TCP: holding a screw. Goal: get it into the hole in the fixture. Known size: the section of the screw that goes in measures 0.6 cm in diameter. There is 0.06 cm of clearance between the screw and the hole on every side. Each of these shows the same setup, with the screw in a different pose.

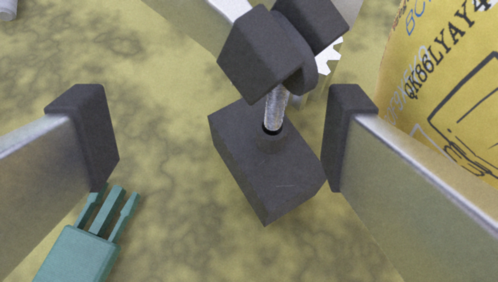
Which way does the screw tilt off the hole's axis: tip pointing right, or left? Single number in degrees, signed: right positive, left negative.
0.0
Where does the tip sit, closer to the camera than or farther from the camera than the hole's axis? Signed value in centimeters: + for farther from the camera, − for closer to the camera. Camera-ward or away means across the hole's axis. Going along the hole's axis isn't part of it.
0.00
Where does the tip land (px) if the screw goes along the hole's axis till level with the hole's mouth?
(272, 126)
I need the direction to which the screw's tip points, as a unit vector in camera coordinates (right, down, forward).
[-0.01, 0.41, 0.91]
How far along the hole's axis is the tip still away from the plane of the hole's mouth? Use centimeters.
0.23 cm

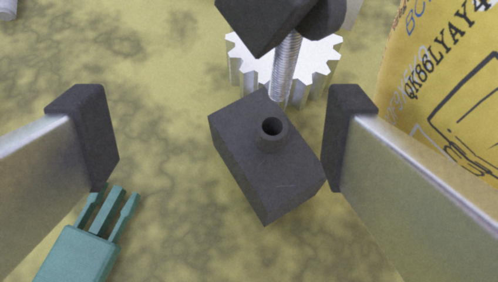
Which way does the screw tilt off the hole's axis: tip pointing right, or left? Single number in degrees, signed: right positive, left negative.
-1.1
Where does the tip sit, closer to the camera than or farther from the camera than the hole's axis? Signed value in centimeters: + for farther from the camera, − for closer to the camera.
-0.01
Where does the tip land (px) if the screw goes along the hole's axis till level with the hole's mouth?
(272, 126)
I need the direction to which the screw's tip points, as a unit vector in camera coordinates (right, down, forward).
[-0.03, 0.43, 0.90]
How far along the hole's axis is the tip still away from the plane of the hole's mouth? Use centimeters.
2.08 cm

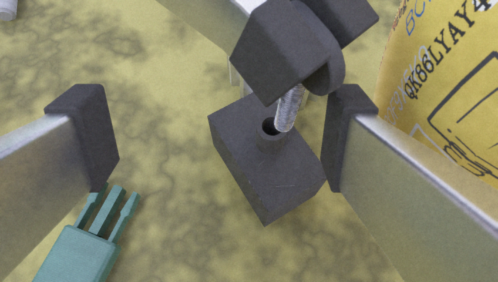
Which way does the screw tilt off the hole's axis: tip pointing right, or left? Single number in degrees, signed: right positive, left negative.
-1.5
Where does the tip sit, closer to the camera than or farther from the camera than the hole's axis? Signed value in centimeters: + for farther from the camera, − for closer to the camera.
-0.30
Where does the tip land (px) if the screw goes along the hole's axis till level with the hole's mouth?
(280, 136)
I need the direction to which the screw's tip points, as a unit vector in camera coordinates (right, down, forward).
[-0.03, 0.40, 0.91]
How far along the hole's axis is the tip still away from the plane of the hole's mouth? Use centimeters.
0.88 cm

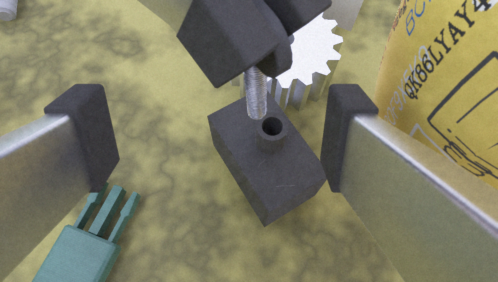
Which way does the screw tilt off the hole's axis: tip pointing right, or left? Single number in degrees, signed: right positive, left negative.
+2.5
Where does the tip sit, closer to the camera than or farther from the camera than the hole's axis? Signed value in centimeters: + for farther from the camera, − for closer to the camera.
-0.17
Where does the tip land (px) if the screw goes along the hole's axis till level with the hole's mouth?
(255, 128)
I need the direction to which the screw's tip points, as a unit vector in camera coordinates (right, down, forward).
[0.04, 0.39, 0.92]
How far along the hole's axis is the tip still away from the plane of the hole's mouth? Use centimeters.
1.21 cm

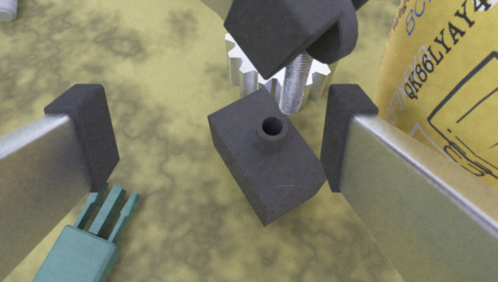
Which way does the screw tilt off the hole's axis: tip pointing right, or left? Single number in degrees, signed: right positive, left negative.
+0.4
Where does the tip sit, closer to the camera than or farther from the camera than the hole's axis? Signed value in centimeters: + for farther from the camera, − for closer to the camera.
-0.25
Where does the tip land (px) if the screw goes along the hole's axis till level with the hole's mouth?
(282, 134)
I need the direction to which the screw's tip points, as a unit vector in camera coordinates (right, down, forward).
[0.00, 0.41, 0.91]
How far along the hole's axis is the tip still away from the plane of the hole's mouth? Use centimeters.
1.90 cm

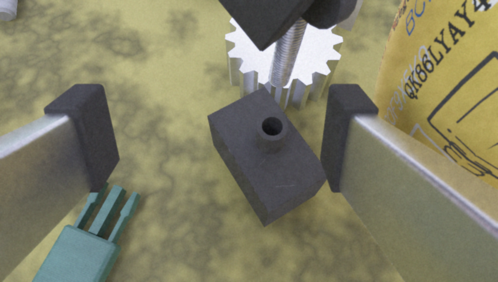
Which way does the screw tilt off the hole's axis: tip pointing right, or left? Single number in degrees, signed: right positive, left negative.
-3.2
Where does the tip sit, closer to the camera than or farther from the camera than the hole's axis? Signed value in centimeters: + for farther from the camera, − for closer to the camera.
+0.24
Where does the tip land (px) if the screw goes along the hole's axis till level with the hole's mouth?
(272, 119)
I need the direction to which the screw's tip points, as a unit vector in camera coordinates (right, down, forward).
[-0.05, 0.36, 0.93]
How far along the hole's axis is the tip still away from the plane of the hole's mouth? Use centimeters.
2.42 cm

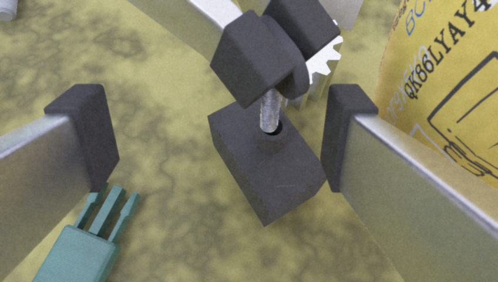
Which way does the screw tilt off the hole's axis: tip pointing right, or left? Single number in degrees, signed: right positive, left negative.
+0.6
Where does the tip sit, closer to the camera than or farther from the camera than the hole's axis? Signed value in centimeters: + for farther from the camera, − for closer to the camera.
-0.06
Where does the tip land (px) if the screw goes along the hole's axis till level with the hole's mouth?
(268, 127)
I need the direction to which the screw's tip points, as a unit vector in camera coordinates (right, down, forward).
[0.01, 0.40, 0.92]
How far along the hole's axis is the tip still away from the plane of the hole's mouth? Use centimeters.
0.17 cm

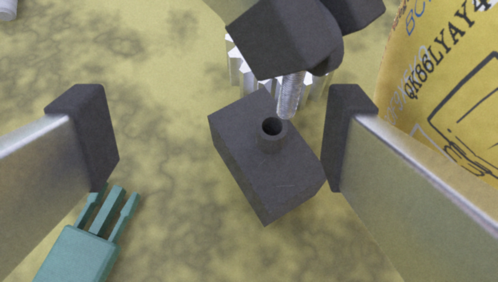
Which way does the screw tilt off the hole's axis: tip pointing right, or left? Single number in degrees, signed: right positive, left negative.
0.0
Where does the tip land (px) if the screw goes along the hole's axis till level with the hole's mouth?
(282, 126)
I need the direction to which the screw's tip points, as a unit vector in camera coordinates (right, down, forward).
[-0.01, 0.41, 0.91]
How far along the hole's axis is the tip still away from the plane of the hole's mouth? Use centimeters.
1.01 cm
